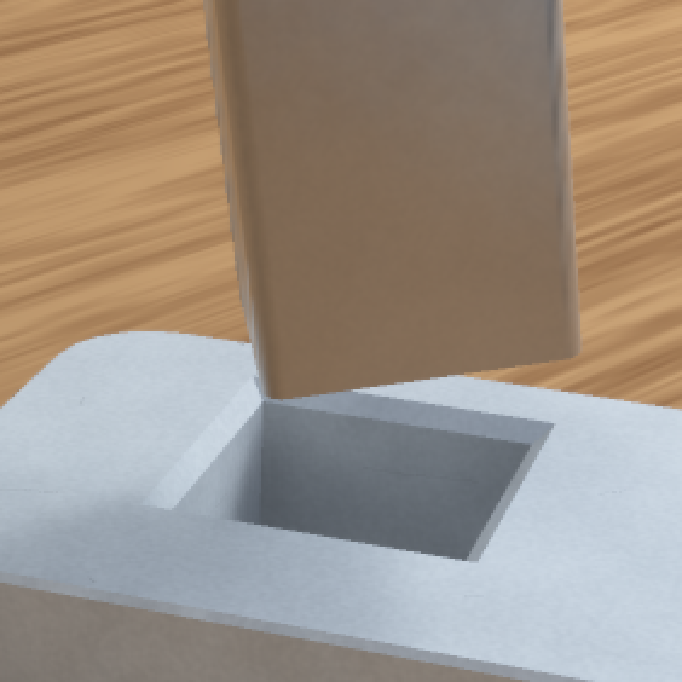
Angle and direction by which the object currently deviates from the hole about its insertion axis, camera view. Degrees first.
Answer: 24° counterclockwise
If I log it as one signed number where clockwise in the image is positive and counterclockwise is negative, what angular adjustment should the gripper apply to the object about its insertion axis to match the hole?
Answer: 24°
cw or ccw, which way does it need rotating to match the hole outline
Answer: cw
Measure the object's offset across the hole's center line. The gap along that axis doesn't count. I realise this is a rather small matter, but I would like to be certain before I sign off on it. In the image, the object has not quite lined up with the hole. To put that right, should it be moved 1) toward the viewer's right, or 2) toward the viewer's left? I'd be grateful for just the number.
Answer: 2
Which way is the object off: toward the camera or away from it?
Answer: Toward the camera, 8 mm.
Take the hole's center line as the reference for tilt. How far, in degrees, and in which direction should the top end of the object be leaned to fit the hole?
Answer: 8° to the right
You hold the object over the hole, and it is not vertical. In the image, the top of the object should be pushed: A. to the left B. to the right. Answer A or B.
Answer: B
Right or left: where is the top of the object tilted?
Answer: left
